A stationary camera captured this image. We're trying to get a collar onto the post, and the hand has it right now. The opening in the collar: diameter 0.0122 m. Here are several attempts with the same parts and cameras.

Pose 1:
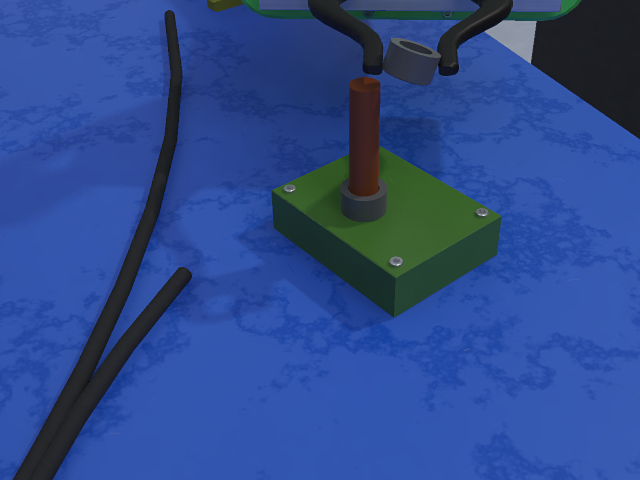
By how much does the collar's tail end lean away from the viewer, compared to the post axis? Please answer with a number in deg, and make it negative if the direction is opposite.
13

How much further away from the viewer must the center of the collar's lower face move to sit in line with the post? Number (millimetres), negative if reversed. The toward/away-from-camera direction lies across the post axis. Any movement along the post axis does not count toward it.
4
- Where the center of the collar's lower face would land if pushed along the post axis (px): (405, 90)

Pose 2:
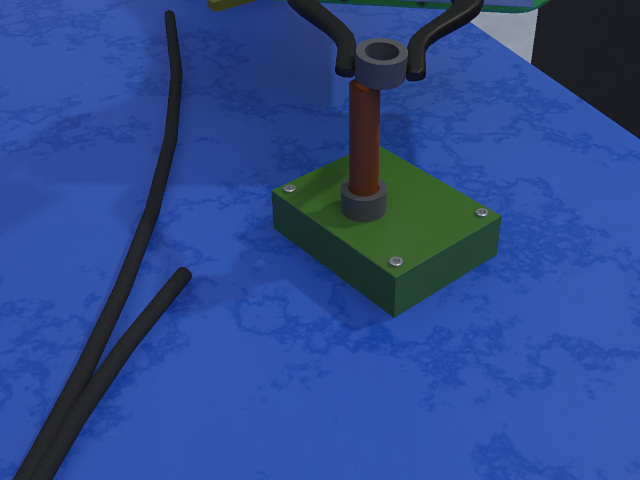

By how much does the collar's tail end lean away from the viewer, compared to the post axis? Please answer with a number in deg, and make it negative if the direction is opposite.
-5

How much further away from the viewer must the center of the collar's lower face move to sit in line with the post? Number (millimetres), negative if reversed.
-1
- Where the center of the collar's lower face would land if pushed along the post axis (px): (379, 83)

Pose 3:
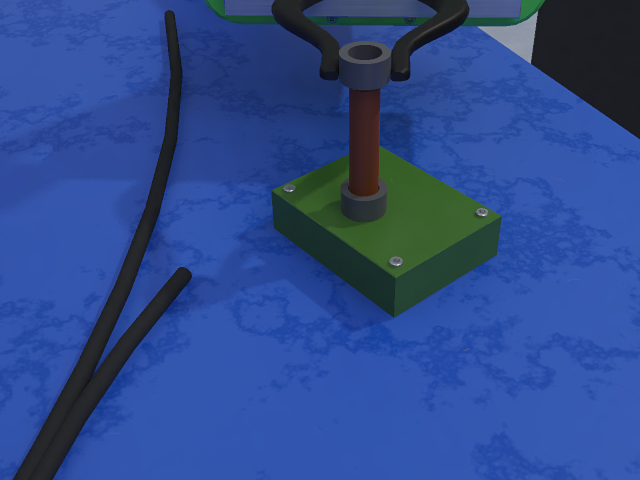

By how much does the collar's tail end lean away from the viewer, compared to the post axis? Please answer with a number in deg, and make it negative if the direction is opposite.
0

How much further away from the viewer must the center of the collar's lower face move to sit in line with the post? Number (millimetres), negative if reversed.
0
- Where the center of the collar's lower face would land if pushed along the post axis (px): (364, 84)

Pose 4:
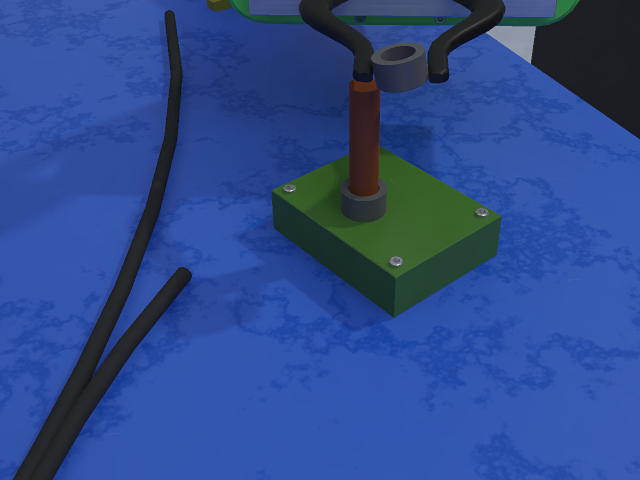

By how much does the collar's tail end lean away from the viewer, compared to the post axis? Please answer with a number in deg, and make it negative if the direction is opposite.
3

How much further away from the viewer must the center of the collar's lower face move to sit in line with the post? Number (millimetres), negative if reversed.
10
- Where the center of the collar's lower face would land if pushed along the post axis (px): (401, 98)

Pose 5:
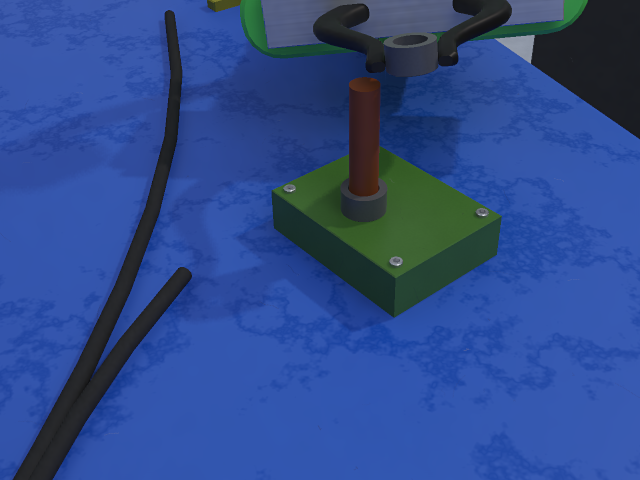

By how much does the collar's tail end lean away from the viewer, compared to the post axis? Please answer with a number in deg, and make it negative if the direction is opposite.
9

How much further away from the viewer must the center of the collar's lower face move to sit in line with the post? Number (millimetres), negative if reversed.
2
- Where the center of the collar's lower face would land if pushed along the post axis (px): (411, 87)
